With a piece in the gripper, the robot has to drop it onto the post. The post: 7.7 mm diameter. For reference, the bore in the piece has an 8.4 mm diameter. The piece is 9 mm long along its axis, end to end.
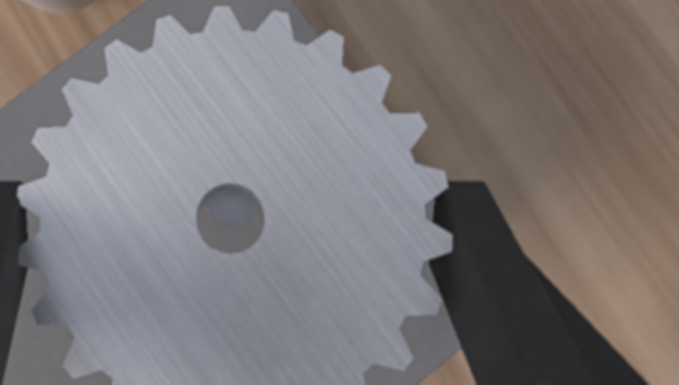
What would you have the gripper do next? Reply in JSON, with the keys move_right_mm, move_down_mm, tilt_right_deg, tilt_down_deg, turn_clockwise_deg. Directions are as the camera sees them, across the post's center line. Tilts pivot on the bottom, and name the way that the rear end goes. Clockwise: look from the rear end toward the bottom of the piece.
{"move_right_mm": 0.2, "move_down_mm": -3.6, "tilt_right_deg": 3, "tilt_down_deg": 2, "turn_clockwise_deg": 0}
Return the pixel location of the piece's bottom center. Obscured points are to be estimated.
(232, 221)
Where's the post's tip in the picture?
(232, 193)
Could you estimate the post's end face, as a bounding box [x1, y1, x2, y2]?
[203, 163, 261, 222]
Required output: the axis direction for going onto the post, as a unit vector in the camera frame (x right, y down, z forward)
[0.03, 0.20, 0.98]
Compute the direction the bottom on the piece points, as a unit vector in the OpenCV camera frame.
[0.08, 0.24, 0.97]
